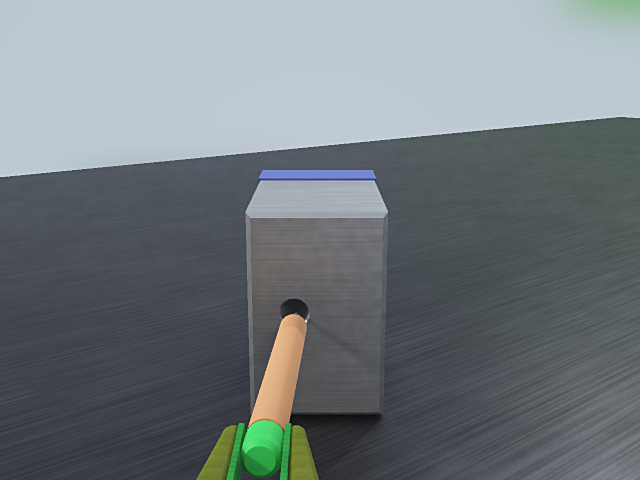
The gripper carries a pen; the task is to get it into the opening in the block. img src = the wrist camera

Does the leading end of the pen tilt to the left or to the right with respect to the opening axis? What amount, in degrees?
3° right
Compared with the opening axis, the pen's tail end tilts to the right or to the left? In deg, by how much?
3° left
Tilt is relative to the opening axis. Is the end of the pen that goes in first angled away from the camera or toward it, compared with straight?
away
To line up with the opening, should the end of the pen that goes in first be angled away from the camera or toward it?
toward
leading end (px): [297, 313]
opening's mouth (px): [294, 312]
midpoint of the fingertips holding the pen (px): [265, 437]
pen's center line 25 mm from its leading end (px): [290, 338]
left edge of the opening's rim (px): [280, 311]
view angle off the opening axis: 20°
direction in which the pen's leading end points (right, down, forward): [0.04, -0.18, 0.98]
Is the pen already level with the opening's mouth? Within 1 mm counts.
yes
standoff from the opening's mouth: 0.2 mm
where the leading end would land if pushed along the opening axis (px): [297, 312]
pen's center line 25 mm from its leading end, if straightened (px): [294, 344]
